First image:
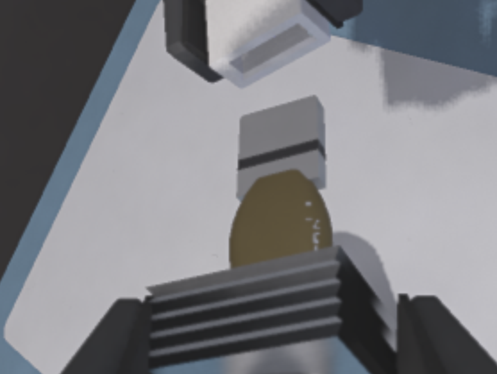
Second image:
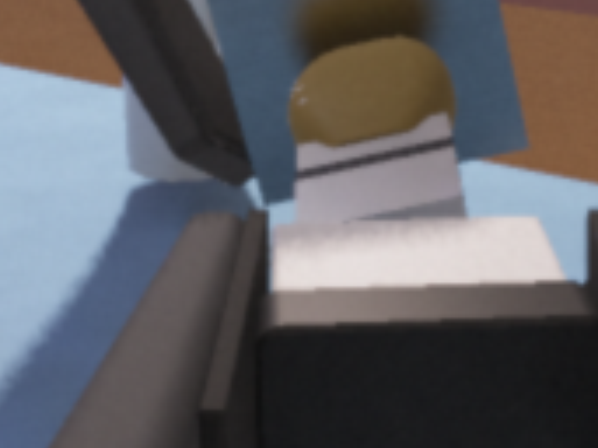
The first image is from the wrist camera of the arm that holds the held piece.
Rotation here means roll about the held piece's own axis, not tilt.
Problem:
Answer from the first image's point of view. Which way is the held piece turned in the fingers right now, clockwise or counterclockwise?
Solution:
counterclockwise

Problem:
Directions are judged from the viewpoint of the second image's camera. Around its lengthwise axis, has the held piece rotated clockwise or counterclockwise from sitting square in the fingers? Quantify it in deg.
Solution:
clockwise, 25°

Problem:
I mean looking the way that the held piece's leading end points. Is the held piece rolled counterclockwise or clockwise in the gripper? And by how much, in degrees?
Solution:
counterclockwise, 25°
